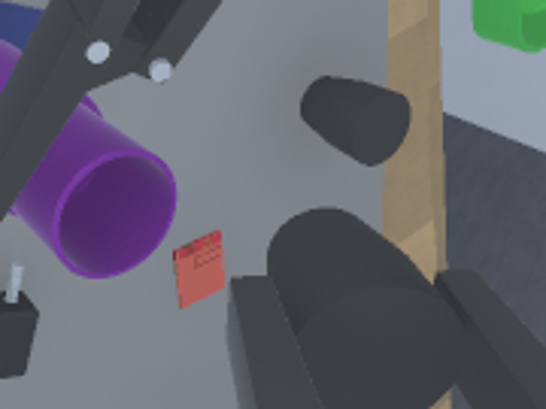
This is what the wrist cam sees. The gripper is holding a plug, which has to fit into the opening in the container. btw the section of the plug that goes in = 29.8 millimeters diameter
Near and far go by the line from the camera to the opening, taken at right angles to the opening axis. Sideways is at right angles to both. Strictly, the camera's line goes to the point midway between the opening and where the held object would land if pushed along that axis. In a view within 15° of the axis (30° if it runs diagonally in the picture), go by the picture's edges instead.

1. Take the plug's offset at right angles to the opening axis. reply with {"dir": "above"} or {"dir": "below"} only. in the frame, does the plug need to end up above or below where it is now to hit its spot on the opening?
{"dir": "below"}

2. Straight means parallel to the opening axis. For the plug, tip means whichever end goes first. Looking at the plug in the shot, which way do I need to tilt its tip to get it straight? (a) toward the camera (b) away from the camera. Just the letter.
a

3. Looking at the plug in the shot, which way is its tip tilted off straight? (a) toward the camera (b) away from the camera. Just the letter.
b

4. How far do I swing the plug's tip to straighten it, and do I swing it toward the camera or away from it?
21°, toward the camera

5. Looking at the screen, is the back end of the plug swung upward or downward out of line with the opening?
downward

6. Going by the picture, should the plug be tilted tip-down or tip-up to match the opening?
tip-down

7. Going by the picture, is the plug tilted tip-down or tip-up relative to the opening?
tip-up

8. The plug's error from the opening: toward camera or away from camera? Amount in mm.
Away from camera, 19.9 mm.
